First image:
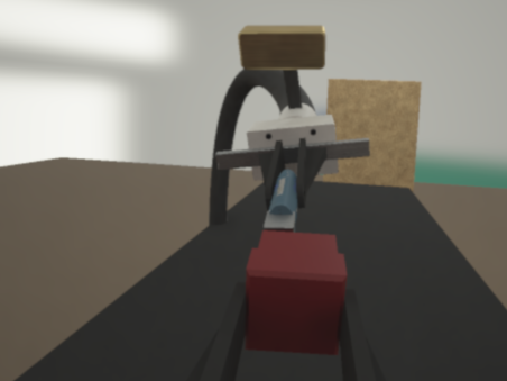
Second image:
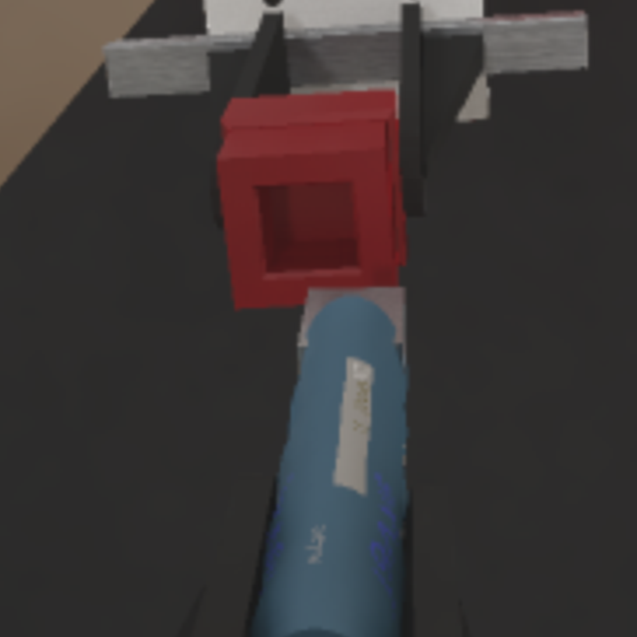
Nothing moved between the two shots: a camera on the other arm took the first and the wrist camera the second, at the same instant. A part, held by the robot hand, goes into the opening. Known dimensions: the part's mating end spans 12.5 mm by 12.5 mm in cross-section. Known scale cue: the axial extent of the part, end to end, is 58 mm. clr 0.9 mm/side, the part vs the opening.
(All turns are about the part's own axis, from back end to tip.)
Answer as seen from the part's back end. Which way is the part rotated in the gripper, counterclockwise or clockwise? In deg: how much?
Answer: Counterclockwise, 6.9 deg
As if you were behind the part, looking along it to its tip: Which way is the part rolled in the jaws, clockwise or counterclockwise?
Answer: Counterclockwise
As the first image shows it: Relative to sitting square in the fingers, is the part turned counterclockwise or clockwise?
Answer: Clockwise
